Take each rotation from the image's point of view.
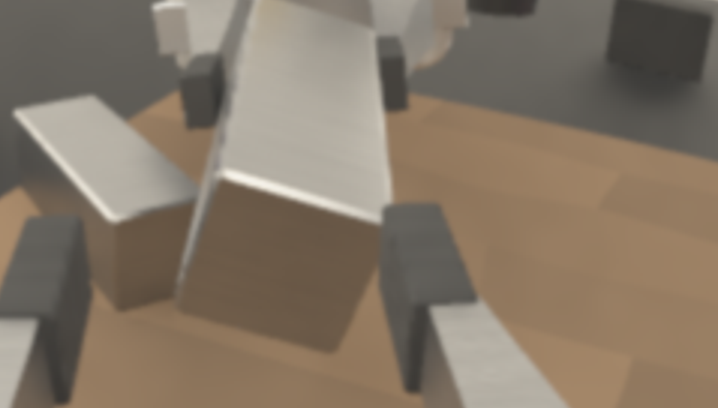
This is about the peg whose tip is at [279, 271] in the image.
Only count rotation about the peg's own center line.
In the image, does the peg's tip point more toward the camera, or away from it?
toward
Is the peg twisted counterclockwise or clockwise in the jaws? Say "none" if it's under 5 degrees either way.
clockwise
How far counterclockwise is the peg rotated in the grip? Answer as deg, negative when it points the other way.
-25
